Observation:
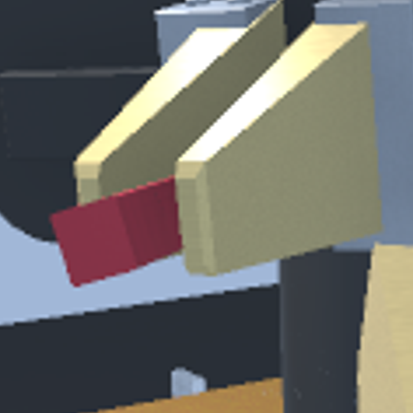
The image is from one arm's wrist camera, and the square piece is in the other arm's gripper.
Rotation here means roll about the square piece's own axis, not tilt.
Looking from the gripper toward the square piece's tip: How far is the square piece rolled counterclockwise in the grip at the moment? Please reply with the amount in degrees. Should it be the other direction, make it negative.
-15

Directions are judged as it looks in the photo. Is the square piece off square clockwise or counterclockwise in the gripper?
counterclockwise

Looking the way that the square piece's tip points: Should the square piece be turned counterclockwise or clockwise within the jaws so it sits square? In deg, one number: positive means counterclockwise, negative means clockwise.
15

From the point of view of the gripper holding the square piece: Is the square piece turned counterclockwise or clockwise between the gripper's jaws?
clockwise
